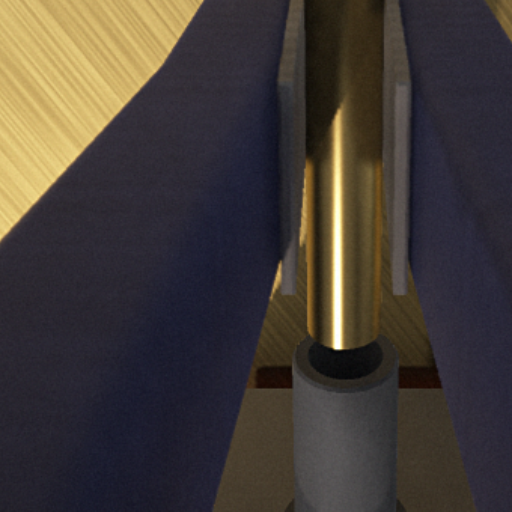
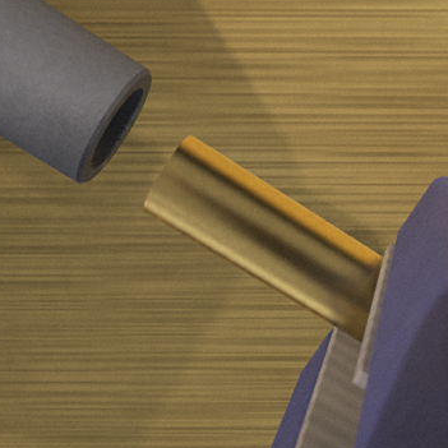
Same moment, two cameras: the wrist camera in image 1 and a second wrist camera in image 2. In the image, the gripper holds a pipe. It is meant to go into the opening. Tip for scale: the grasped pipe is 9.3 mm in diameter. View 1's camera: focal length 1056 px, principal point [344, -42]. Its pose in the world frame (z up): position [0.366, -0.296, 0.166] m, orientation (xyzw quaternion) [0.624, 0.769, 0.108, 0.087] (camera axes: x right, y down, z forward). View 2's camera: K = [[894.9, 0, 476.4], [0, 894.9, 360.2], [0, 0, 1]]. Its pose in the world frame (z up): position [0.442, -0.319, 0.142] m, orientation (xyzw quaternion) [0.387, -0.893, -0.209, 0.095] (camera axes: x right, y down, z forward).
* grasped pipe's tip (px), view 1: [344, 326]
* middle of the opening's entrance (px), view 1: [345, 354]
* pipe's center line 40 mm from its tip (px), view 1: [344, 28]
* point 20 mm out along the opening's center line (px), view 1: [345, 219]
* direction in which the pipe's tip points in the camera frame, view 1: [0.00, 0.96, 0.27]
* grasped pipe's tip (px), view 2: [167, 173]
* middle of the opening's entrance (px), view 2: [117, 128]
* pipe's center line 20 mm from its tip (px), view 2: [333, 276]
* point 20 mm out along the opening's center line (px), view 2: [283, 232]
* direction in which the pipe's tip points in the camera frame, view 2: [-0.82, -0.51, -0.26]
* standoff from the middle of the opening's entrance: 7 mm
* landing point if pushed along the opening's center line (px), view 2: [105, 134]
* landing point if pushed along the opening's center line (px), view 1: [344, 372]

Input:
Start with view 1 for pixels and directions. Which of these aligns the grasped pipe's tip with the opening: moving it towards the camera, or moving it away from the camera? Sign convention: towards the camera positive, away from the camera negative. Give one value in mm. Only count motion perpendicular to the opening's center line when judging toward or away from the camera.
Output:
-4

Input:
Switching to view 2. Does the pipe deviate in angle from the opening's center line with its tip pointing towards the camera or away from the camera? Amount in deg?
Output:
0°
